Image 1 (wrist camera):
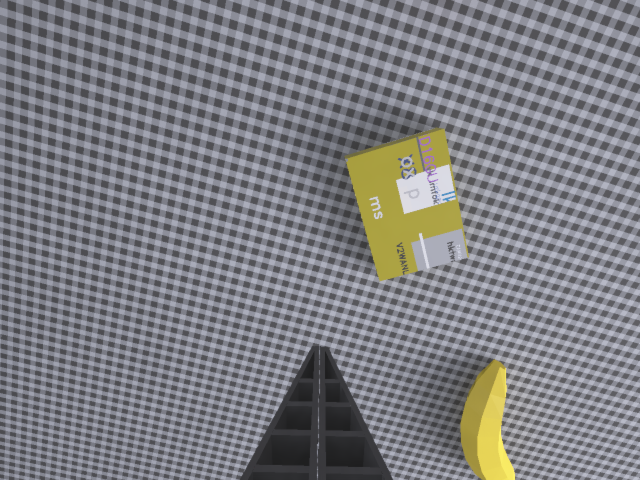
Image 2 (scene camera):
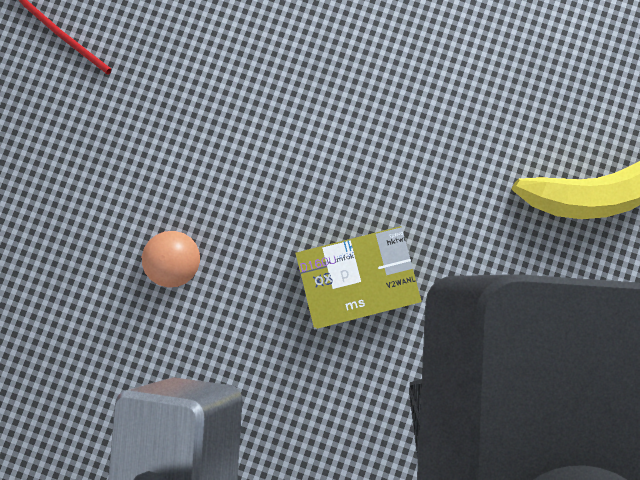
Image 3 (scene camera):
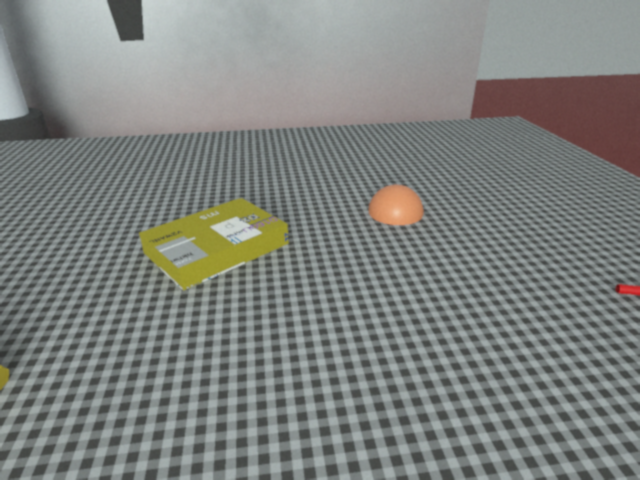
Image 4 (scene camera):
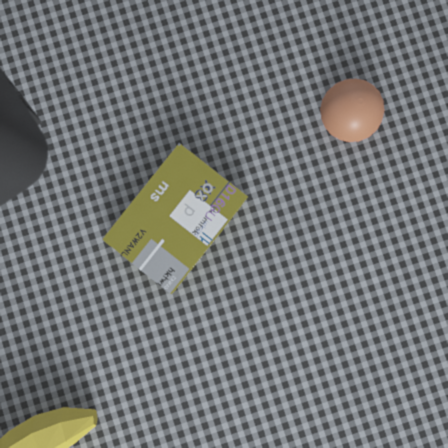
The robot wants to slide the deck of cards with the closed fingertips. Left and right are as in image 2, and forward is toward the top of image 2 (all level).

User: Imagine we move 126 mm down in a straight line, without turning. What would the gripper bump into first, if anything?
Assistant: Nothing
